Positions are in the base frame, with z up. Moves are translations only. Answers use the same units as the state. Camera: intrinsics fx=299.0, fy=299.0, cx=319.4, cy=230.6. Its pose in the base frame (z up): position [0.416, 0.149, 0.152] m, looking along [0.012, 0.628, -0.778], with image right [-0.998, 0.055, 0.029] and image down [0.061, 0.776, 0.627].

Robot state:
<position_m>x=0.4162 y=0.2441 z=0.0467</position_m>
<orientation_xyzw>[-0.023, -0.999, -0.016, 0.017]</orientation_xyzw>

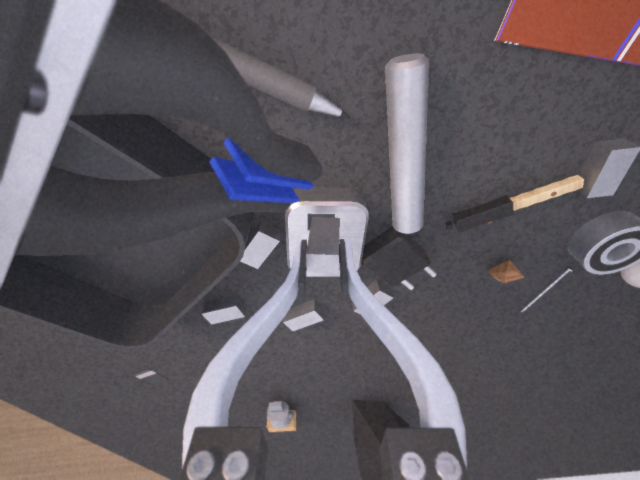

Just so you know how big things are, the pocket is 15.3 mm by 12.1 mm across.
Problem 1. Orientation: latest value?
[-0.023, -0.999, -0.016, 0.017]

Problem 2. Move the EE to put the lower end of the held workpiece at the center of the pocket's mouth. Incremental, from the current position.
x=0.0026 y=0.0057 z=-0.0110
